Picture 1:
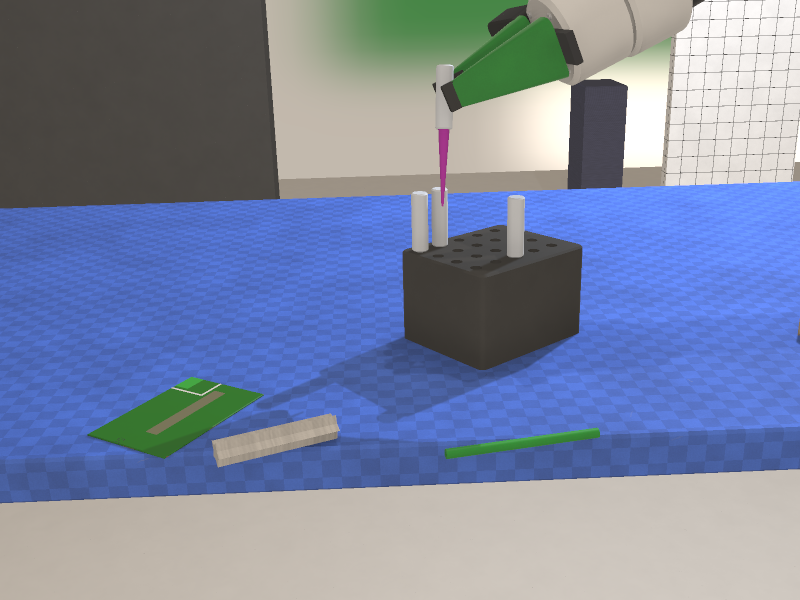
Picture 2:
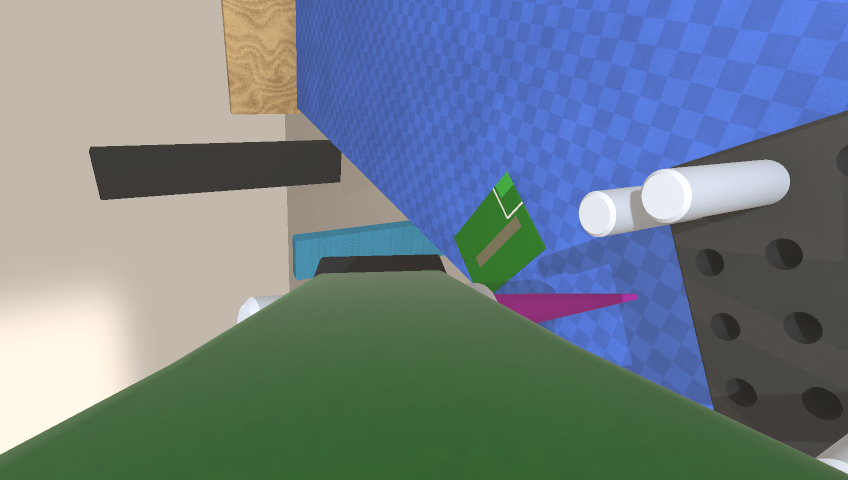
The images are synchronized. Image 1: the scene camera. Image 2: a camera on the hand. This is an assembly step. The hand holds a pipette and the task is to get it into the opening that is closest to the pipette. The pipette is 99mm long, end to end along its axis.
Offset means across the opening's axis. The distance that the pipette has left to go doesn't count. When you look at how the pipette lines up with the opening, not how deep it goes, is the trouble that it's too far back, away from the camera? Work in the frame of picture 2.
No
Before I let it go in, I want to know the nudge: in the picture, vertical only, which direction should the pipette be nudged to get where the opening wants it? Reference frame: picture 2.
Up
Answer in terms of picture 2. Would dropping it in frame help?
No
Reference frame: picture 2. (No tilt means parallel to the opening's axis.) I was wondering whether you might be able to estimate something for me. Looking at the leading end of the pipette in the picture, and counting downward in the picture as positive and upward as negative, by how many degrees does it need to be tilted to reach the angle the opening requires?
-5°
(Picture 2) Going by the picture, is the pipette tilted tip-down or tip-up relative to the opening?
tip-down
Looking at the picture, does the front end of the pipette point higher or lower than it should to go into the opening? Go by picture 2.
lower
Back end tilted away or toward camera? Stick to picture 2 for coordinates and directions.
toward
